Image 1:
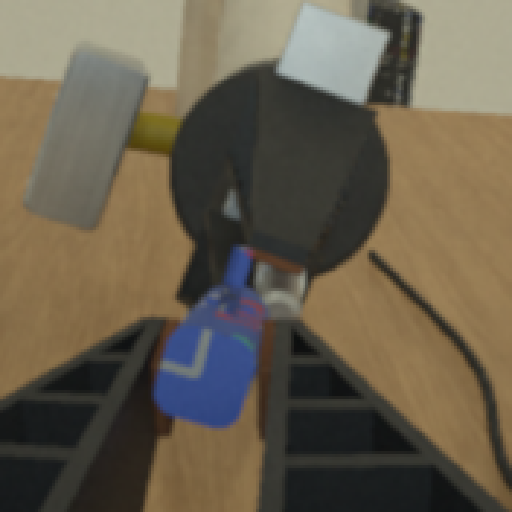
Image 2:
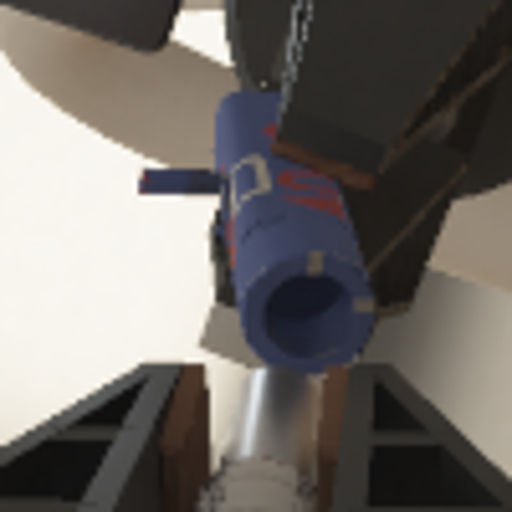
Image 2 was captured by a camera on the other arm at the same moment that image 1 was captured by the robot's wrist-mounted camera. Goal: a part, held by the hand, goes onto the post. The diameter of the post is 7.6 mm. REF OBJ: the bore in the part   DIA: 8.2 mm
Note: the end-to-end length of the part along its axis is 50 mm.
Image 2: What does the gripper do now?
Swing the part's rear end 9.7° right, pivoting on its leading end. Shift the part 1 mm left and 7 mm to the far side. Then push it straight on.
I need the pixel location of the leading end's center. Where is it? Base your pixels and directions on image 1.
(232,319)
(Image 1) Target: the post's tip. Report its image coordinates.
(277,315)
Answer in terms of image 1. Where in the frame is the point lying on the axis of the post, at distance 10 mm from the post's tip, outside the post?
(276,333)
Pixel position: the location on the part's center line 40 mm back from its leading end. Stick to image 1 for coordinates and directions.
(211,362)
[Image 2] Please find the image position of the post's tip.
(279,400)
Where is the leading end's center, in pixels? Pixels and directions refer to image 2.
(309,316)
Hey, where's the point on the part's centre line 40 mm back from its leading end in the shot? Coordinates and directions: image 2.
(270,162)
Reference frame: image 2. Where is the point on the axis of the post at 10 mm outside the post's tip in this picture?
(286,355)
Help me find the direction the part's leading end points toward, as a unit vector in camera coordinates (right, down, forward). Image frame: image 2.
[0.16, 0.27, -0.95]
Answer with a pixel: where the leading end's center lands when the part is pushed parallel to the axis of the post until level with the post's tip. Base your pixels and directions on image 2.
(308,327)
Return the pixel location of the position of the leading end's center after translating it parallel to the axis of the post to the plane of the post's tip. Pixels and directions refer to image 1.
(233,315)
